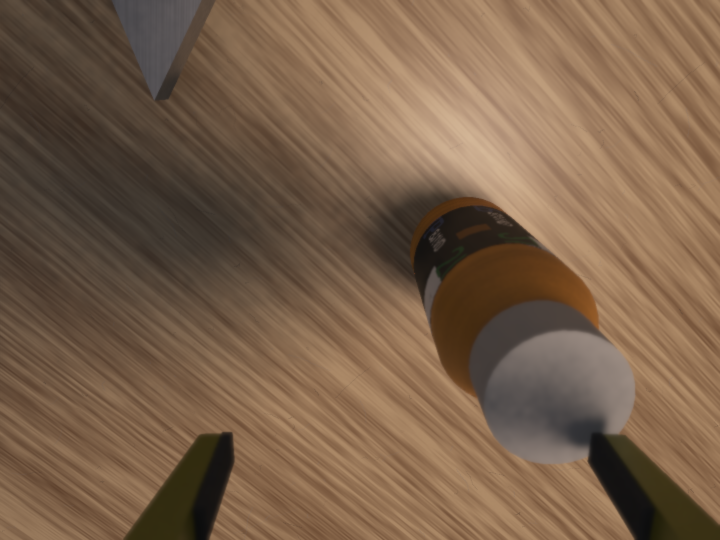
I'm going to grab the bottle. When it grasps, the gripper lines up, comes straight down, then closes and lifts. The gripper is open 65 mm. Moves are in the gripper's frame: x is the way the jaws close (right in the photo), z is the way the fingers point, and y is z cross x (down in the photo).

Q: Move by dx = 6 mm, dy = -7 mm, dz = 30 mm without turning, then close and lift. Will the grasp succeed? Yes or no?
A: No

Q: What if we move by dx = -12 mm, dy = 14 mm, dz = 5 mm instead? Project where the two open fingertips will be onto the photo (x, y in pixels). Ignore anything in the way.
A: [182, 492] and [508, 492]

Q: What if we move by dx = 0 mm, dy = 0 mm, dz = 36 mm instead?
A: [263, 358] and [533, 359]

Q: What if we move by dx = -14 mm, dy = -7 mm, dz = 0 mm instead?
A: [152, 411] and [514, 412]

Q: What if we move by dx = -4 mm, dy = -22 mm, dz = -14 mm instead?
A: [181, 376] and [619, 376]

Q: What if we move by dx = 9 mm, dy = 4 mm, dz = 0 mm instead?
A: [281, 465] and [631, 465]
